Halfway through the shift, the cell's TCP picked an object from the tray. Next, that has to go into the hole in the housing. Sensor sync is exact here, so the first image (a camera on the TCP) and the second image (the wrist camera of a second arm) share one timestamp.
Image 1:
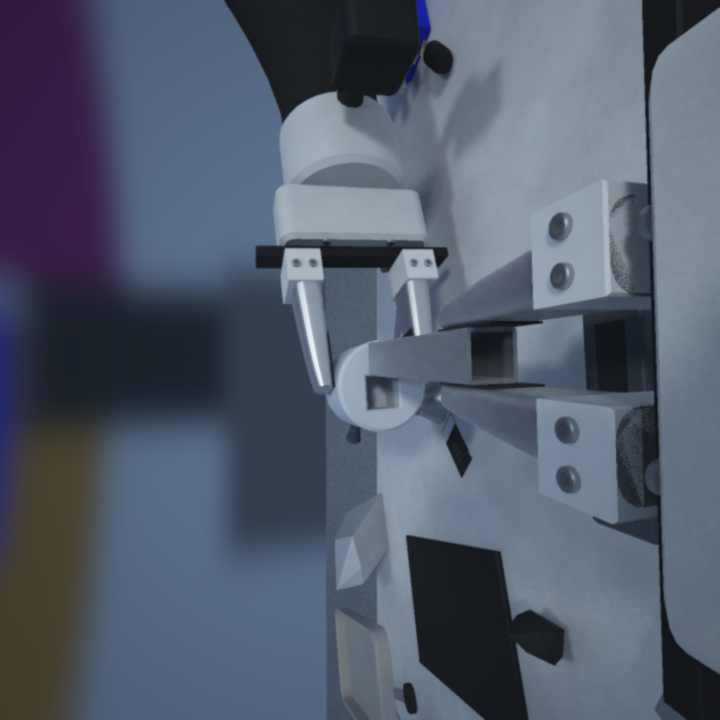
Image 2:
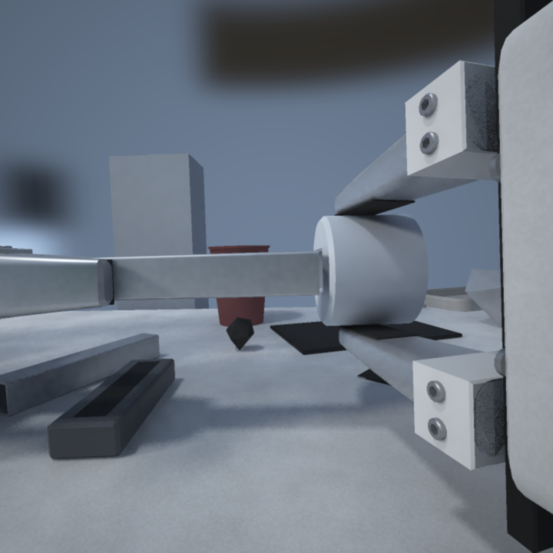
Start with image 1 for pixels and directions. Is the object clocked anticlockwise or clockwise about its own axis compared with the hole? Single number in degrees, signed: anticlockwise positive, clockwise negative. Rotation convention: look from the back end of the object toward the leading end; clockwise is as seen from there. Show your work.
Across its leading end, its midline runs from x=383, y=342 to x=385, y=375
Matched to the hole, that would run from x=383, y=342 to x=385, y=375
So it's rolled about 0°
Answer: 0
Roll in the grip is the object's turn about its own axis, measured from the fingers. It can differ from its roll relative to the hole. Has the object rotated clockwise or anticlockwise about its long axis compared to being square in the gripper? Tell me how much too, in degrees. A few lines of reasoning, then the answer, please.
Across its leading end, its midline runs from x=383, y=342 to x=385, y=375
Square in the fingers, that would run from x=383, y=342 to x=385, y=375
So it's rolled about 0°
Answer: 0°
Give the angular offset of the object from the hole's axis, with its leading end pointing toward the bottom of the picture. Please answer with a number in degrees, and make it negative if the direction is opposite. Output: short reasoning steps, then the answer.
Leading end at x=384, y=358
50 mm back along its center line: x=431, y=357
If it were straight, that would be at x=430, y=349
The difference has a component of 7.9 px toward the bottom of the picture
At about 2.89 px/mm, that's 7.9 / 2.89 = 2.7 mm
Its back end leans asin(2.7 / 50) = 3° that way, so its leading end points toward the top of the picture
Answer: -3
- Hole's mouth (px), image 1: x=383, y=392
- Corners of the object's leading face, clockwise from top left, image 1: x=368, y=342, x=399, y=341, x=400, y=374, x=369, y=375
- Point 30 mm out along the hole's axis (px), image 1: x=407, y=392
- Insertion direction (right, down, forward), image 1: [-0.26, 0.06, 0.96]
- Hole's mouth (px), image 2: x=319, y=270
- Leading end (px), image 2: x=317, y=272
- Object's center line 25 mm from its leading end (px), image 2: x=246, y=274
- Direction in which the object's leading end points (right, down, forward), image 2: [1.00, -0.03, -0.03]
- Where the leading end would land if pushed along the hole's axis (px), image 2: x=325, y=272
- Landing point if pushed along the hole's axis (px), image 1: x=382, y=359
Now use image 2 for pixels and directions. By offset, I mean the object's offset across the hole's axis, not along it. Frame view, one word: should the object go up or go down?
up
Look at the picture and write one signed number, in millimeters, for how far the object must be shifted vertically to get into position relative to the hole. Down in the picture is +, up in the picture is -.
-0.7 mm
